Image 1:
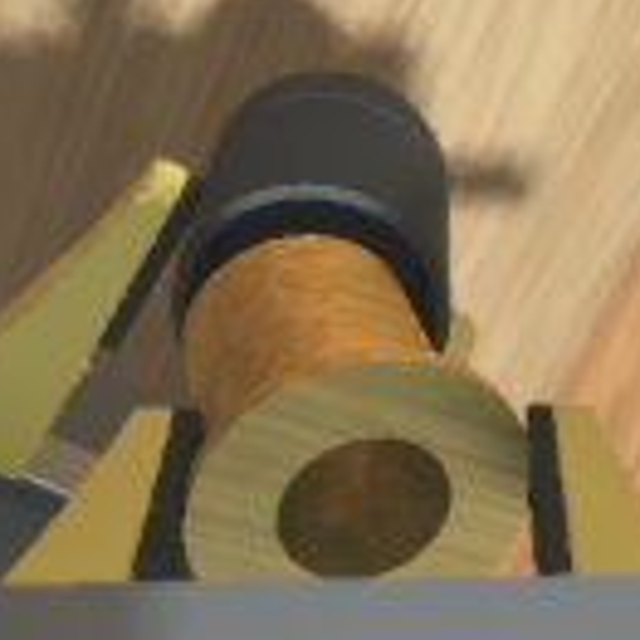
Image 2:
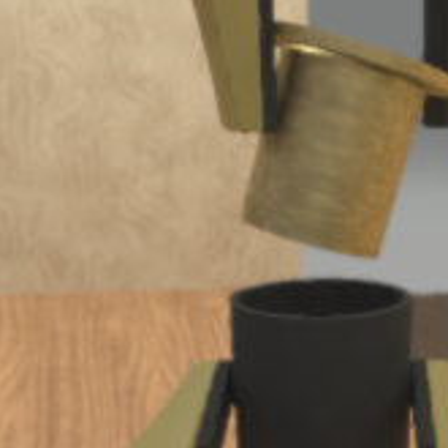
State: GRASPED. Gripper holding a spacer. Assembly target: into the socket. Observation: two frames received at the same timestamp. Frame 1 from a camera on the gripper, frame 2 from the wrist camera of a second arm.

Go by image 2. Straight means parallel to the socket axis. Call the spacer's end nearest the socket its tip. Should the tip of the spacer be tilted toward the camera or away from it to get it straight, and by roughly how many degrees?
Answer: Away from the camera, 3°
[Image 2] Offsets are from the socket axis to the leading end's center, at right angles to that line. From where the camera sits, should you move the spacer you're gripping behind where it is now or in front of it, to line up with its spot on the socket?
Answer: In front
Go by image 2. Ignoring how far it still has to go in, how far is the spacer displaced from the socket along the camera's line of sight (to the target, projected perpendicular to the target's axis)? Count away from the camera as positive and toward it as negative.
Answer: +1.7 mm
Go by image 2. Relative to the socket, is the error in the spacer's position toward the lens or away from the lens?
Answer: Away from the lens
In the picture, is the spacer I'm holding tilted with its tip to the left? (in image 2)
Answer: Yes
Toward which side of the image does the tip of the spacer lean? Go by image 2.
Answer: Left
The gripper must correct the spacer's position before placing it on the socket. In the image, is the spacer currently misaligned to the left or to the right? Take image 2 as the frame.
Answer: To the left
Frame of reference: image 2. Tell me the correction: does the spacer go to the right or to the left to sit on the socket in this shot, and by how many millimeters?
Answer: To the right, 1.7 millimeters
